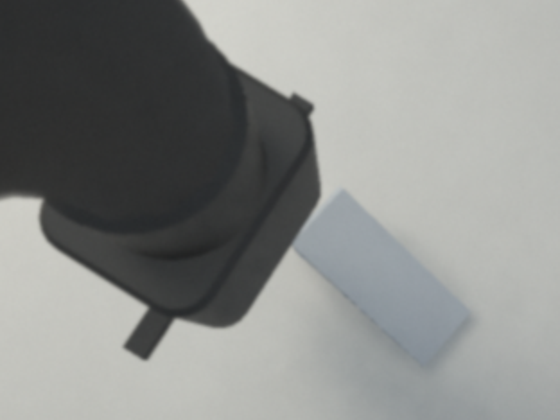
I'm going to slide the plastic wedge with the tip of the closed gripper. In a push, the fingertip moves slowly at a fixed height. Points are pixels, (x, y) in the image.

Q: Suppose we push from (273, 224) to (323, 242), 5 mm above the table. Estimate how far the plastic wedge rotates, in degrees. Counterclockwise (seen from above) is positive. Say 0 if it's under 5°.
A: 0
